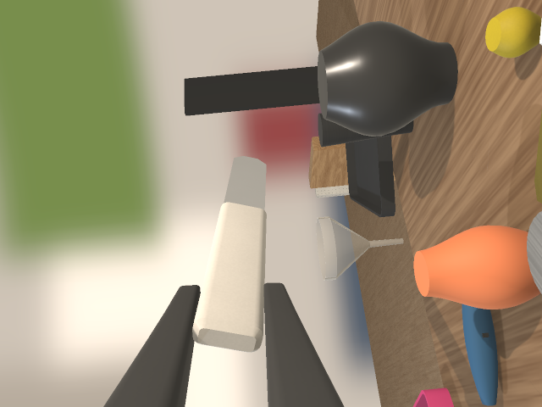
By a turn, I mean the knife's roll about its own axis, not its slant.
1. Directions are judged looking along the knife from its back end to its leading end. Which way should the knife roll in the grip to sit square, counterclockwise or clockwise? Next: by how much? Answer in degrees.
Counterclockwise, 12.8 deg
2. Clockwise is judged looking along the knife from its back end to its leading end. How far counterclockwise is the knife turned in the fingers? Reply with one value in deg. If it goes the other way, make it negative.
-12.8
